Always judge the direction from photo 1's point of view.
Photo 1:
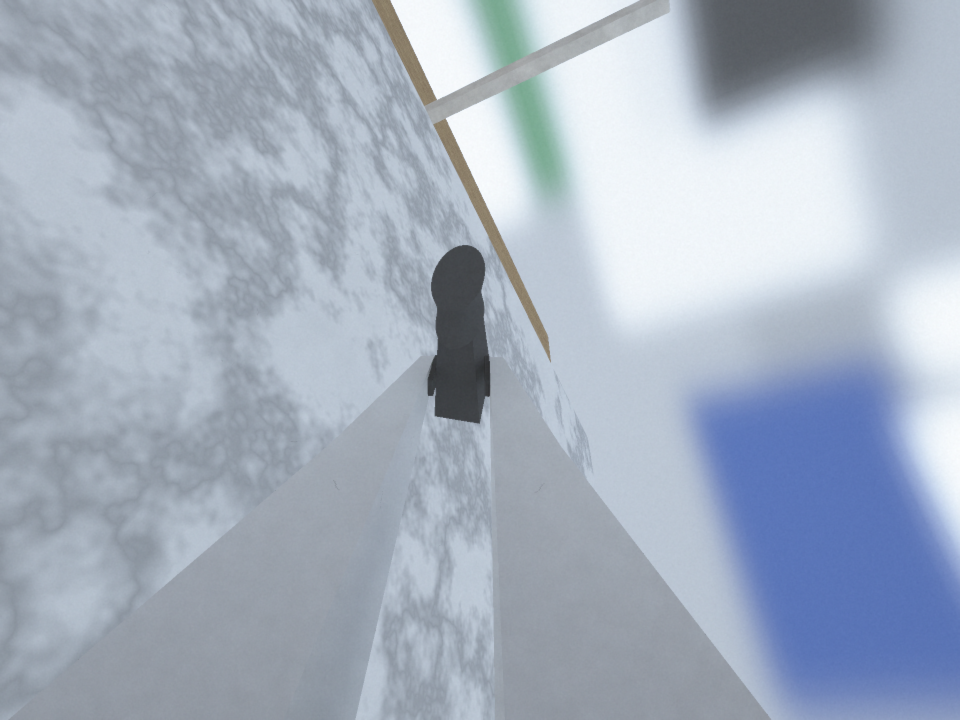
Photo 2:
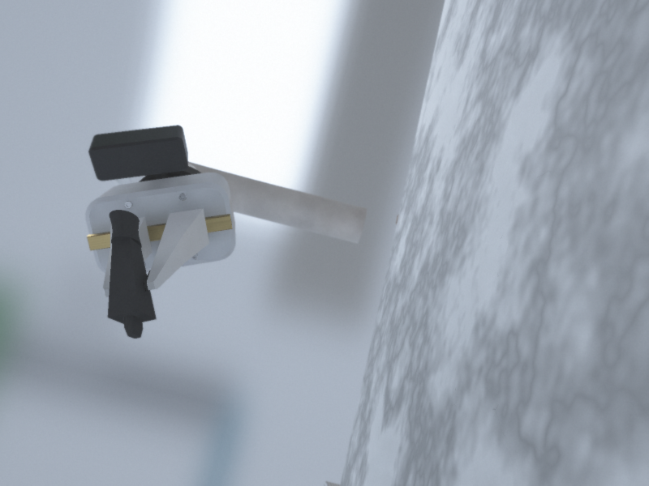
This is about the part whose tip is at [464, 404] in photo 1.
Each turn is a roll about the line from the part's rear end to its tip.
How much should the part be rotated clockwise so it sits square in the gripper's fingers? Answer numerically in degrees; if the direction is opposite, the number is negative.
-9
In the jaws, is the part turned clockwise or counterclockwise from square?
clockwise
